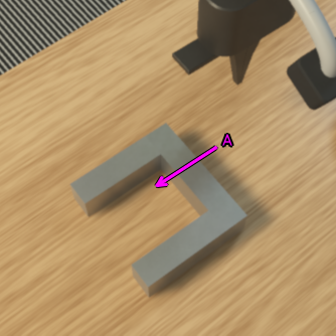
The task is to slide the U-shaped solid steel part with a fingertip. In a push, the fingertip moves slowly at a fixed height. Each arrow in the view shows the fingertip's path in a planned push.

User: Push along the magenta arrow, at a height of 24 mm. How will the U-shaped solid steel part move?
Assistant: It slides, and turns counterclockwise by about 15° (seen from above).

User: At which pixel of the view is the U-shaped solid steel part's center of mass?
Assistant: [167, 200]

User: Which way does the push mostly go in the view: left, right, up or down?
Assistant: left

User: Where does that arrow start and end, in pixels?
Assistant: From [215, 147] to [157, 185]
